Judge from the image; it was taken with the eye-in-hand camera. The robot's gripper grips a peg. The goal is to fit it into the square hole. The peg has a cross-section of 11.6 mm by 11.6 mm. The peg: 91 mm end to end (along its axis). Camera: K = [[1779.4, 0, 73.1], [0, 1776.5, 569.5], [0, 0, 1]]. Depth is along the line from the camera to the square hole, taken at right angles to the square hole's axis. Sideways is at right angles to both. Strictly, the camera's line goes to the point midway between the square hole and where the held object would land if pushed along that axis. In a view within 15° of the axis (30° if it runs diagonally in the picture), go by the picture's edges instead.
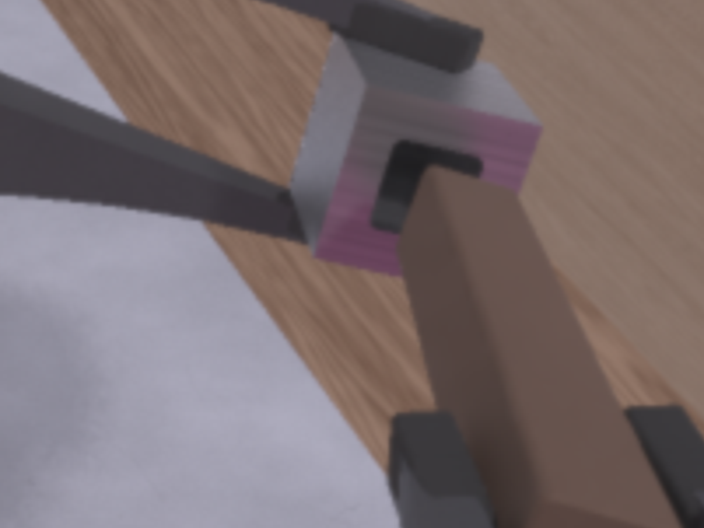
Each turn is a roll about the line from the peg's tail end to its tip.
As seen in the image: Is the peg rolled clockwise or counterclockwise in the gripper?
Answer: clockwise
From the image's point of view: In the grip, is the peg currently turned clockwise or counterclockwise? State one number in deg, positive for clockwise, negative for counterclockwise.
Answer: 17
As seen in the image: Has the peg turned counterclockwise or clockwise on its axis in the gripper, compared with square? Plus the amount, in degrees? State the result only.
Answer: clockwise, 17 deg
